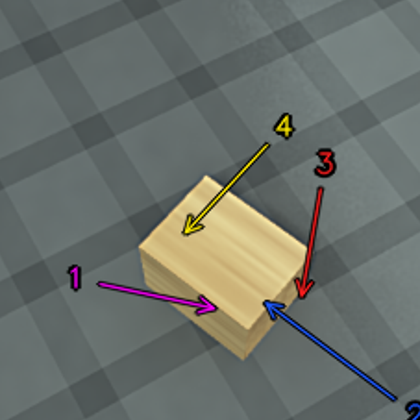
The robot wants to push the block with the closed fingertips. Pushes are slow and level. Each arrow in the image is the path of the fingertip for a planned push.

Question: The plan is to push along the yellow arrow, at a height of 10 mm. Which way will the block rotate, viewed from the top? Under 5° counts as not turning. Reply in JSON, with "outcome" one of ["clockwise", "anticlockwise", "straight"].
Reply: {"outcome": "anticlockwise"}
